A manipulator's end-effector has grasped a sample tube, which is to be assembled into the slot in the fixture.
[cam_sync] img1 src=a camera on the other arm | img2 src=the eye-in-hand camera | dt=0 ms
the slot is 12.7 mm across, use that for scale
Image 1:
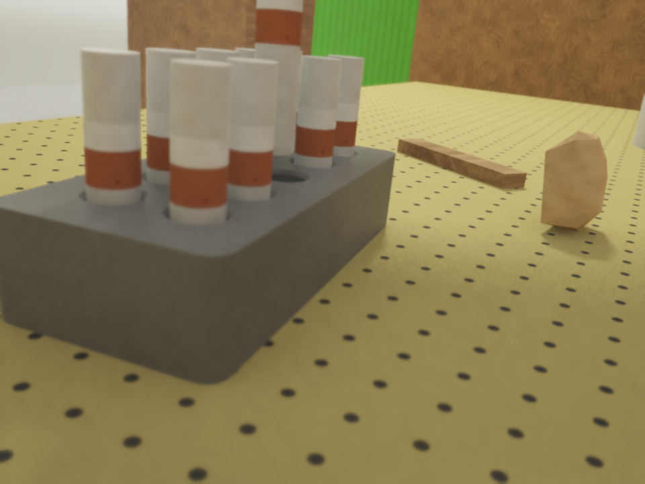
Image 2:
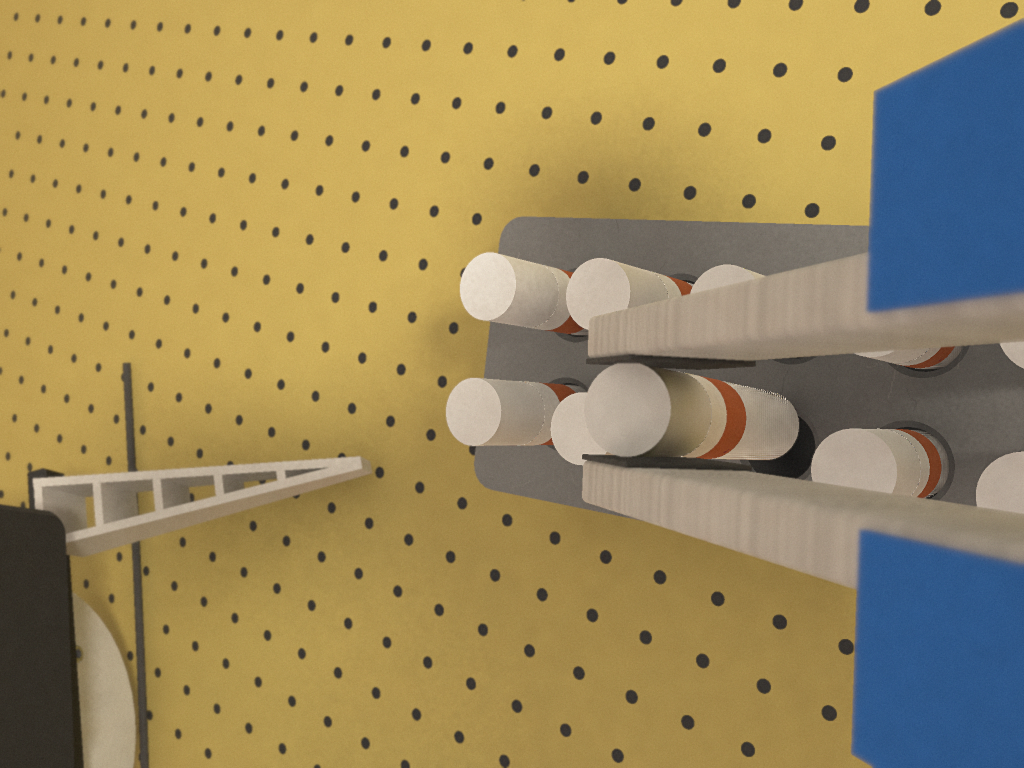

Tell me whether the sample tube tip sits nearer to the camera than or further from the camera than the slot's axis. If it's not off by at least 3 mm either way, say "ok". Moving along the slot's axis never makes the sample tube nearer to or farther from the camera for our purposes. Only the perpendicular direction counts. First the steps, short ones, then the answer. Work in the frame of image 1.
Image 1: tip at (272, 152), slot at (283, 175)
Image 2: tip at (766, 425), slot at (777, 446)
Let g be the gap along the axis, d the offset away from image 1's camera, and s the offset to the right in image 1
s ≈ -3.4 mm
In image 1 it looks 6.1 mm out along the axis: 0.97 g + 0.24 d = 6.1
In image 2 it looks 1.8 mm out along the axis: 0.33 g - 0.91 d - 0.24 s = 1.8
Solving: g = 6.0 mm, d = 1.1 mm
=> ok
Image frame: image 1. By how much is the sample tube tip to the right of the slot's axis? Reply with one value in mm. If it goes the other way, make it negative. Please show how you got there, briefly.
Tip at (272, 152), slot at (283, 175)
Gap along the axis ≈ 6.0 mm
Pushed straight in, it lands at (271, 173)
Its miss has a component of 12.3 px to the left
Scale that way ≈ 3.59 px/mm
Offset = 12.3 / 3.59 = 3.4 mm
=> -3.4
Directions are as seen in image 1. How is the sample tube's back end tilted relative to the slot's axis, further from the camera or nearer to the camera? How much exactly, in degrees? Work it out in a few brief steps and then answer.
If it were straight, the sample tube would be seen about 78° from end-on
It's seen about 81° from end-on
Its back end leans 81 - 78 = 3° further from the camera, so its tip points nearer to the camera
=> Further, 3 degrees
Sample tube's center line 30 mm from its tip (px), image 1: (278, 38)
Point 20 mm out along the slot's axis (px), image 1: (288, 102)
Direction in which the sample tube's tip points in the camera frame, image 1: [-0.07, 0.95, 0.29]
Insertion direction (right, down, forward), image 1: [-0.09, 0.94, 0.34]
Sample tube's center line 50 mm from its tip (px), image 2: (648, 411)
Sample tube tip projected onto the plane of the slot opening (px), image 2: (778, 425)
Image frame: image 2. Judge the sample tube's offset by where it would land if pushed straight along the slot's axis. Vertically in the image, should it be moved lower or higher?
Lower
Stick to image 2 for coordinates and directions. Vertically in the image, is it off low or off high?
High
